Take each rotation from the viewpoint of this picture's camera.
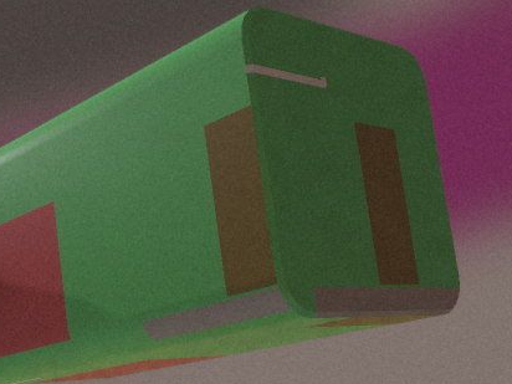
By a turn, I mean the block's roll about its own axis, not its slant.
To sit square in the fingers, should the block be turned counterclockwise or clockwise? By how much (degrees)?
Counterclockwise, 6°

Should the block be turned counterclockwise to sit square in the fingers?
Yes
